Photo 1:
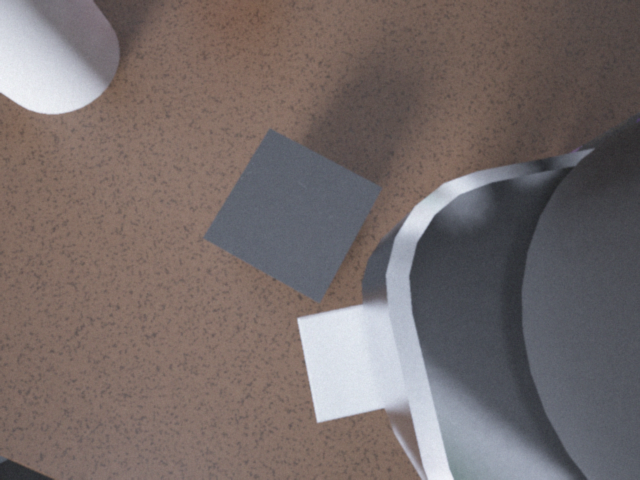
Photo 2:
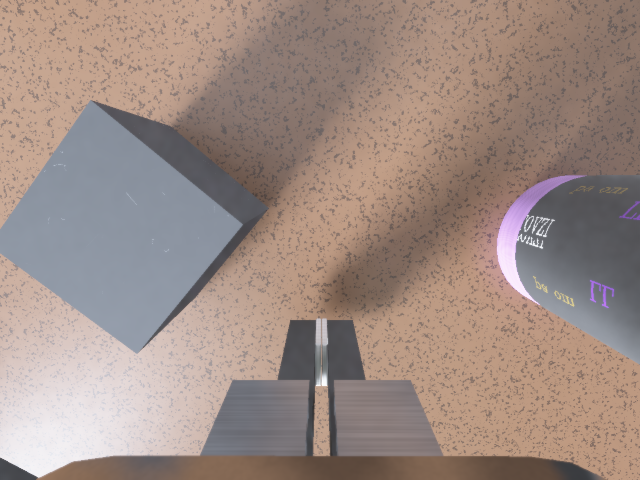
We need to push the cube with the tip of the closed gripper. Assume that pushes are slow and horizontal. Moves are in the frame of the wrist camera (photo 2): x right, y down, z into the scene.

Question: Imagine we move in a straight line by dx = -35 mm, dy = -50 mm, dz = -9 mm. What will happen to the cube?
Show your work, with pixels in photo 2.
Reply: The push goes from (321, 336) to (235, 218).
In photo 2, it goes mostly up.
The center of mass is at (156, 223). Projected to the push's height, it's at (174, 217).
The push's line passes right of the center of mass.
Pushing up, right of the center of mass, turns it counterclockwise.
Answer: It slides, and turns counterclockwise by about 30° (seen from above).
